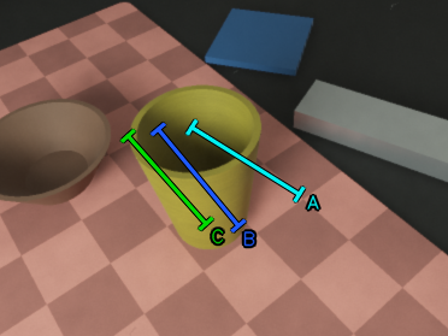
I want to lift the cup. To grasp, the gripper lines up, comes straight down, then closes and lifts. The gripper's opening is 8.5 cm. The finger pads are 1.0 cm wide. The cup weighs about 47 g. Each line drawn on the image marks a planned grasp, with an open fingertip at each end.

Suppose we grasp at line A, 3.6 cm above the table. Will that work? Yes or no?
No
